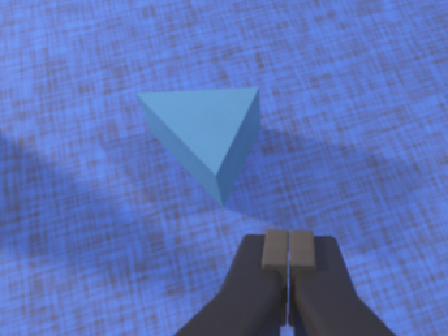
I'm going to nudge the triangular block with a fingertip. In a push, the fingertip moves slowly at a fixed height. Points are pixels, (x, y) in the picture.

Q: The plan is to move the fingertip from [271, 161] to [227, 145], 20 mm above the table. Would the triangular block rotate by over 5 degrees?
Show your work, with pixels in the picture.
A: In the picture, it goes mostly left.
The center of mass is at [207, 136].
The push's line passes through the center of mass.
Pushing left, through the center of mass, slides it with almost no turn.
Answer: No.
